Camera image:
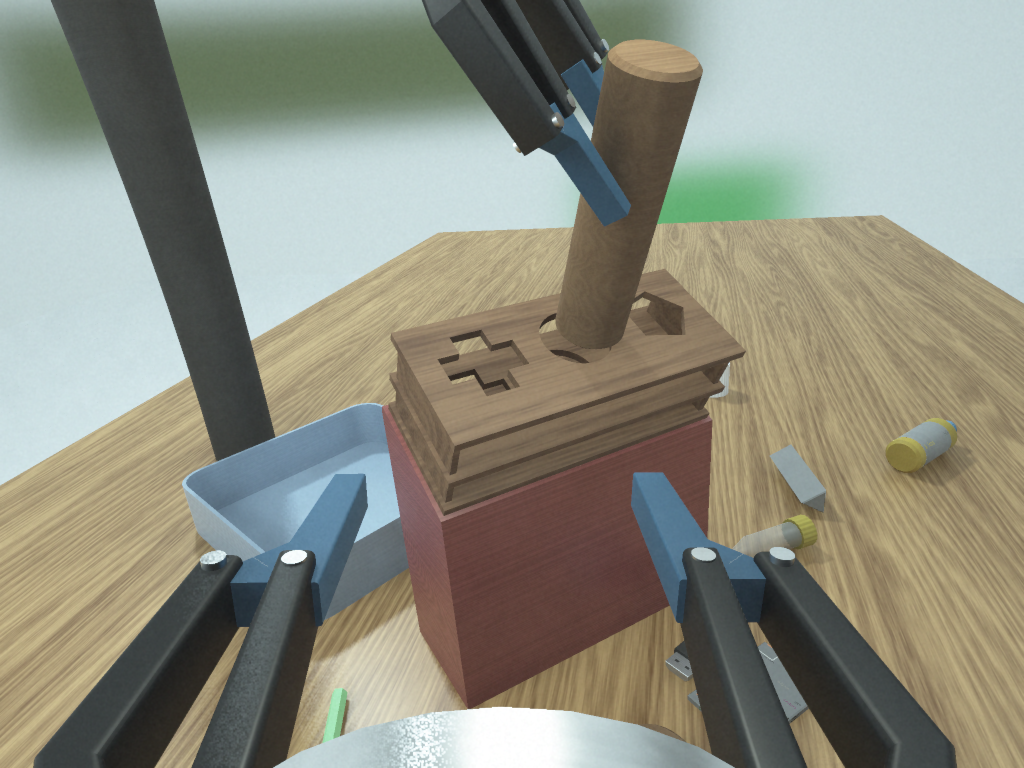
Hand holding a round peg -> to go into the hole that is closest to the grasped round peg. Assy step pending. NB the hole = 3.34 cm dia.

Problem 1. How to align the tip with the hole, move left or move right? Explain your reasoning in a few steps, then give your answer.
Tip at (588, 328), hole at (575, 336)
Gap along the axis ≈ 2.9 mm
Pushed straight in, it lands at (587, 333)
Its miss has a component of 10.0 px right
Scale that way ≈ 2.23 px/mm
Offset = 10.0 / 2.23 = 4.5 mm
Answer: left
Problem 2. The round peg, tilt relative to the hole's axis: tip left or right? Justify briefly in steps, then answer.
Tip at (588, 328)
50 mm back along its center line: (612, 233)
If it were straight, that would be at (619, 235)
The difference has a component of 7.5 px left
At about 2.54 px/mm, that's 7.5 / 2.54 = 3.0 mm
Its tail end leans asin(3.0 / 50) = 3° that way, so its tip points right
Answer: right
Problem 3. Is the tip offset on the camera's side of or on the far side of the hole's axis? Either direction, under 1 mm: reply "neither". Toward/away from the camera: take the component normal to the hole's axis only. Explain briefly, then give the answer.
Tip at (588, 328), hole at (575, 336)
Gap along the axis ≈ 2.9 mm
Pushed straight in, it lands at (587, 333)
Its miss has a component of 6.8 px away from the camera
Scale that way ≈ 1.46 px/mm
Offset = 6.8 / 1.46 = 4.7 mm
Answer: far side
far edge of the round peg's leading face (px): (594, 310)
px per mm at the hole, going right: 2.2
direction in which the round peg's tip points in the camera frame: [-0.10, 0.69, 0.72]
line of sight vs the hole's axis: 49 degrees
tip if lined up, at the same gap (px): (577, 331)
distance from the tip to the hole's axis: 6.5 mm
